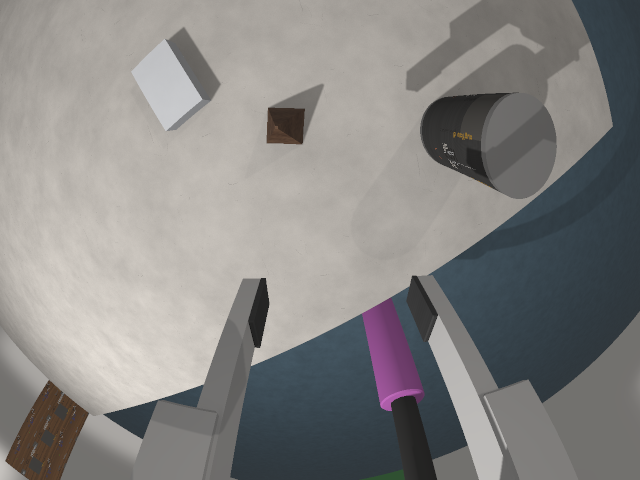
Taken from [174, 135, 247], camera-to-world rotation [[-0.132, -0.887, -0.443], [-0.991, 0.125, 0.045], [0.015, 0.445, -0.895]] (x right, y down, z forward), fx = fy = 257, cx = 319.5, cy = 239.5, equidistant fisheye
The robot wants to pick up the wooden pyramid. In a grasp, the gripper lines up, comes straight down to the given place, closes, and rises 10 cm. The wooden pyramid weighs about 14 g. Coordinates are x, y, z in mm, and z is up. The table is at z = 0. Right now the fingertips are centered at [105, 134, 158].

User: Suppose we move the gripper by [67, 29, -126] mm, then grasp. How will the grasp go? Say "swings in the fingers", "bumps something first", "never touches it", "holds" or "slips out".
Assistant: holds
